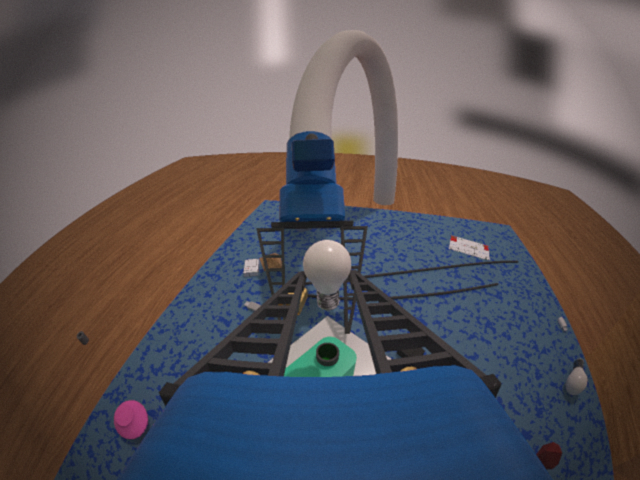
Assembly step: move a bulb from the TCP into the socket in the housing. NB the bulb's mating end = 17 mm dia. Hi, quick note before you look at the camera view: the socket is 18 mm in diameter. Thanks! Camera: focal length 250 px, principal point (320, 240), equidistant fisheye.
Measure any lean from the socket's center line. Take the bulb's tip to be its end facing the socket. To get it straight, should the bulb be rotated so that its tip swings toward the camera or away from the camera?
Away from the camera
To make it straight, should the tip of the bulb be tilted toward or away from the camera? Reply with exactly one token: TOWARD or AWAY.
AWAY
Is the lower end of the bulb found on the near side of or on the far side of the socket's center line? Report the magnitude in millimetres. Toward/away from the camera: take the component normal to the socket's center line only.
8 mm to the far side
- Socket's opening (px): (327, 351)
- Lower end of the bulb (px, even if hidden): (328, 303)
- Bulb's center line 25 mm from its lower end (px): (327, 277)
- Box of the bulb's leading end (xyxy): [318, 296, 338, 310]
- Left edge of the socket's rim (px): (317, 351)
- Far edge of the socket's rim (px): (327, 343)
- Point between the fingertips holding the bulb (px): (327, 273)
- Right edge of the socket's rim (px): (337, 351)
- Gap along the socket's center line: 59 mm
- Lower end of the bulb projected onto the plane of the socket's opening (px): (328, 344)
